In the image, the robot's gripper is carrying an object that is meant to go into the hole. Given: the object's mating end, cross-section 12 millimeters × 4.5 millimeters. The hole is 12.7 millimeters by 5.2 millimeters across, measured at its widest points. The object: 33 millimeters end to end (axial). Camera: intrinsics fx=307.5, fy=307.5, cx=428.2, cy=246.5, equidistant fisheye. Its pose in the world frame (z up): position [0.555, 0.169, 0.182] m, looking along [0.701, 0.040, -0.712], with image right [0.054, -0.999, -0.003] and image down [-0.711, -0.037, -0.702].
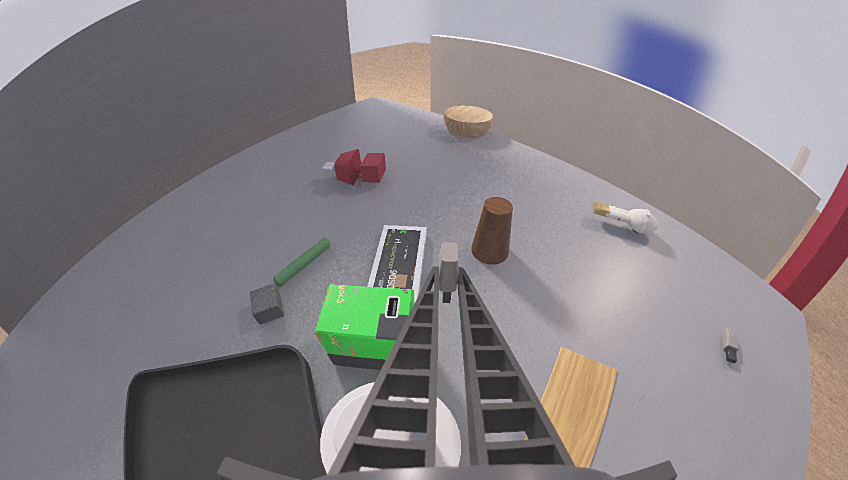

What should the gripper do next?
Tilt the object's tail end 5.7° toward the viewer, pivoting on its tip. Move the object 30.5 mm to the left and 5.8 mm toward the viewer. Then slide it straight in.
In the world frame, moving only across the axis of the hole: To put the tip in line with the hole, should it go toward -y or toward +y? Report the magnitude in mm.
29.7 mm +y
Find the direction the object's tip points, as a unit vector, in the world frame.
[-0.10, 0.01, -0.99]
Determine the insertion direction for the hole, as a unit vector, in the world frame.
[0.00, 0.00, -1.00]
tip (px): (446, 295)
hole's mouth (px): (392, 306)
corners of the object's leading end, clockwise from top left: (442, 287), (450, 287), (450, 303), (442, 303)
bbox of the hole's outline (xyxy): [386, 297, 398, 316]
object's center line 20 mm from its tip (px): (448, 270)
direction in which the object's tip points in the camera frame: [-0.01, 0.77, 0.64]
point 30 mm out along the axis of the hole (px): (386, 272)
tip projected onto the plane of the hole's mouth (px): (446, 296)
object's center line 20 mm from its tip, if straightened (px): (448, 272)
